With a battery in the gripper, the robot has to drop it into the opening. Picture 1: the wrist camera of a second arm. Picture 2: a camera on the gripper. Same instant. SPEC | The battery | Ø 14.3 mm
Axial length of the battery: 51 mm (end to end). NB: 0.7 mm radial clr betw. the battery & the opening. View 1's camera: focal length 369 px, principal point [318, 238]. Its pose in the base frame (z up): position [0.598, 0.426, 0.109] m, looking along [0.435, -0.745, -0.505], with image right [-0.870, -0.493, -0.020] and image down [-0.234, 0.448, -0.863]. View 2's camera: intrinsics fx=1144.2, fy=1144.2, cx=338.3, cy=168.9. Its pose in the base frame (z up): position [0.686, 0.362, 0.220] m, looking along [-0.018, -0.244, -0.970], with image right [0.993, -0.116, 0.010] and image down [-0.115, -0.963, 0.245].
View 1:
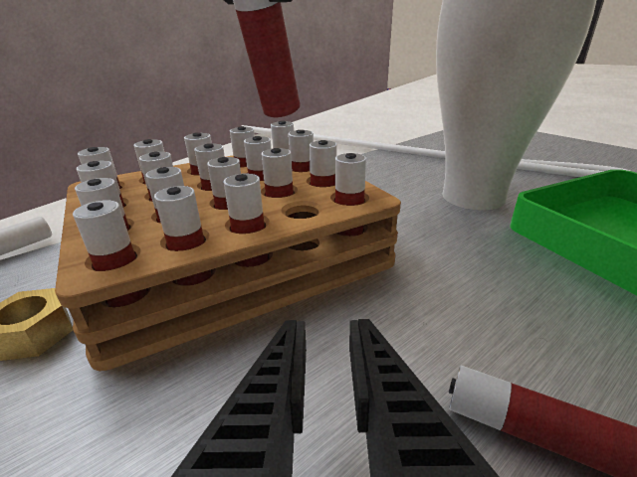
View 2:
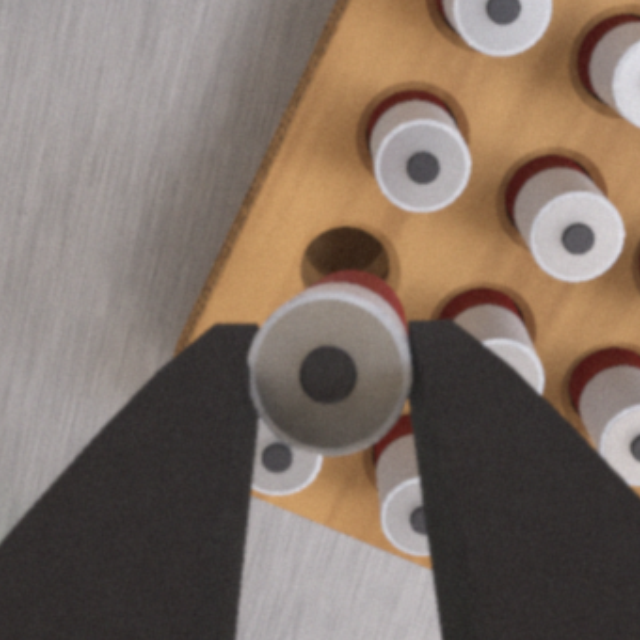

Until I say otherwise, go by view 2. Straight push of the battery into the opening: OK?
No. Swing the battery's rear end 3° to the right and 17° further from the camera, pivoting on its tip. Shift the battery 9 mm further from the camera. Then slide it straight in.
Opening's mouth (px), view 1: [301, 209]
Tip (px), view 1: [281, 108]
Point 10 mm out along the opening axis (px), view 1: [300, 189]
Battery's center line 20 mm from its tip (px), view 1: [269, 53]
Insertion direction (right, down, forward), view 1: [0.02, 0.86, 0.51]
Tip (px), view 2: [351, 325]
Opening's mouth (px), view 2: [345, 272]
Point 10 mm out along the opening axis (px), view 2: [346, 293]
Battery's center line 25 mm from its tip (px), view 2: [342, 344]
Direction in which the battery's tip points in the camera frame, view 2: [0.05, 0.05, 1.00]
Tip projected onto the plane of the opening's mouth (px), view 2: [345, 222]
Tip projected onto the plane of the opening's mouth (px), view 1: [289, 216]
